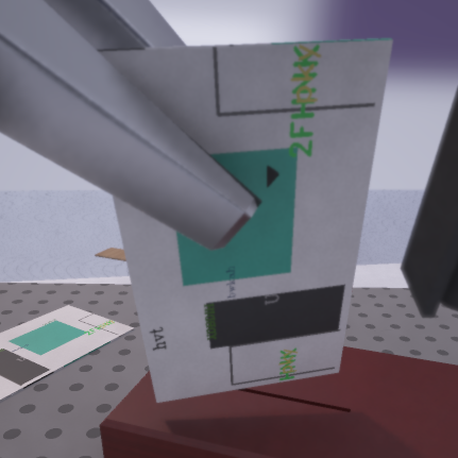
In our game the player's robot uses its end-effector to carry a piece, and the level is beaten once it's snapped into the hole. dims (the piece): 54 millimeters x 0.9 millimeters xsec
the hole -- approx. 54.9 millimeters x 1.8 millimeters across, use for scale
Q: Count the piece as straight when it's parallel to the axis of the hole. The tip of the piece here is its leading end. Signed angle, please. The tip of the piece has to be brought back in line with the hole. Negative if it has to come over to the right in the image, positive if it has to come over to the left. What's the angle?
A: 2.2°
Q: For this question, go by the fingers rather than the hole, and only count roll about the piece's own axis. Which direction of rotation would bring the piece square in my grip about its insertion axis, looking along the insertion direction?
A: Clockwise
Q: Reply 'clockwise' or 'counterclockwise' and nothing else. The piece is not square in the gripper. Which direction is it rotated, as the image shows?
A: counterclockwise
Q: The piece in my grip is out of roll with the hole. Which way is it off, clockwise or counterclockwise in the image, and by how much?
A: Counterclockwise, by 28.1°.
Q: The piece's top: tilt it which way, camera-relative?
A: Away from the camera.
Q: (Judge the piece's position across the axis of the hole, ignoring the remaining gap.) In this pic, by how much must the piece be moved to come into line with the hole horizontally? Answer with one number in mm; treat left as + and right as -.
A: -3.2 mm
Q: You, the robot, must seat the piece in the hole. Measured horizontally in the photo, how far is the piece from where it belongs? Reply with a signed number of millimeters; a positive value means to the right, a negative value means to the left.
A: -3.2 mm
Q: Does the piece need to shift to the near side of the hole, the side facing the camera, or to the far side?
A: far
